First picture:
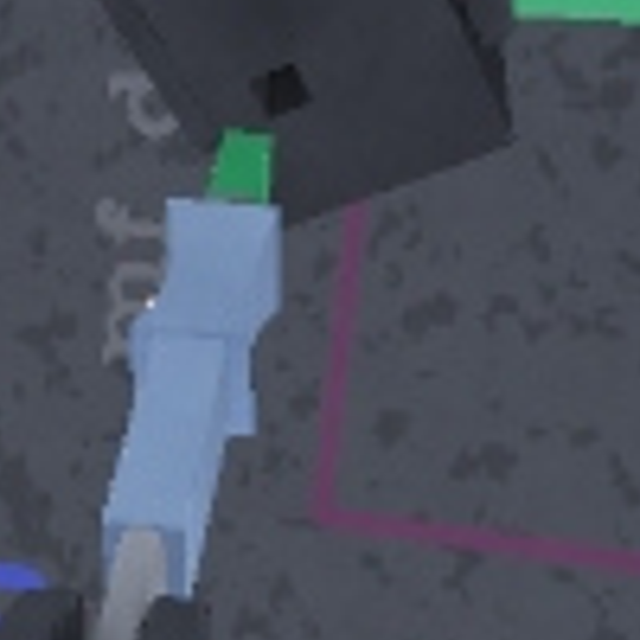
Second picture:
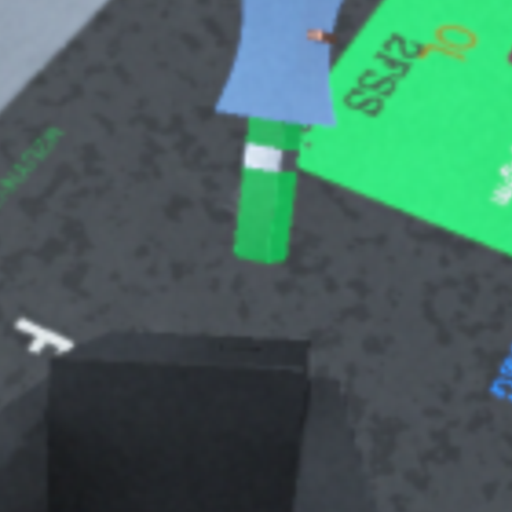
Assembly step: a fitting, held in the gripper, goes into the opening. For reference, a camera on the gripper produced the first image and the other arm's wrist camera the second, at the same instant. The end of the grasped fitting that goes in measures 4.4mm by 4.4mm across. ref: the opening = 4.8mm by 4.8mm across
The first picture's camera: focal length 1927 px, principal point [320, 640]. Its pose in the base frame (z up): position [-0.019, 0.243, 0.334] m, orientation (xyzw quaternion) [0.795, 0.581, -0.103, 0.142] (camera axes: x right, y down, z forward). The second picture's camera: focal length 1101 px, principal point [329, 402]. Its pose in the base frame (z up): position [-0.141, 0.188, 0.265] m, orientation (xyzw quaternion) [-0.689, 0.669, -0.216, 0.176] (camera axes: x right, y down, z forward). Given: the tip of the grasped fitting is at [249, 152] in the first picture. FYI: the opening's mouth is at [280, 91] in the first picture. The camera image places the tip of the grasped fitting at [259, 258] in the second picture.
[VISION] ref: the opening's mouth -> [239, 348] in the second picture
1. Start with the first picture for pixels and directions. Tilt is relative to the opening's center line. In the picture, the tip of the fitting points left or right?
right
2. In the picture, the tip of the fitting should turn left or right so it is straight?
left
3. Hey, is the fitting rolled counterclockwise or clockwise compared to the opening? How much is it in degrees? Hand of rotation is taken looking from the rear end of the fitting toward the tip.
Hard to tell from this view: somewhere between 37° clockwise and 2° counterclockwise. I'd look again from closer, or from another side.
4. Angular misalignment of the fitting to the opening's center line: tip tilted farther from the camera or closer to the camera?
Farther
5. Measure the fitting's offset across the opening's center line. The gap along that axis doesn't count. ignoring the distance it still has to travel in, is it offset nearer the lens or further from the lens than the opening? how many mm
nearer the lens, 1.1 mm
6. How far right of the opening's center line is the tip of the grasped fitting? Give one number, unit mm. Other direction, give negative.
-2.8
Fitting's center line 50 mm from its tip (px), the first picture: [151, 543]
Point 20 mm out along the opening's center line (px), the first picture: [281, 233]
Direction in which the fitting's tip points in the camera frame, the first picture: [0.12, -0.73, 0.67]
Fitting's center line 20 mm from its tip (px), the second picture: [282, 72]
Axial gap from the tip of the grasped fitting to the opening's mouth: 10.3 mm
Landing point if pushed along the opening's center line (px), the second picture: [256, 351]
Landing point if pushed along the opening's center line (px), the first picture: [250, 81]
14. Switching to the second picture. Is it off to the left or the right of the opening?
right
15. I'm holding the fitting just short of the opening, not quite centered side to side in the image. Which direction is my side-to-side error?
Rightward.
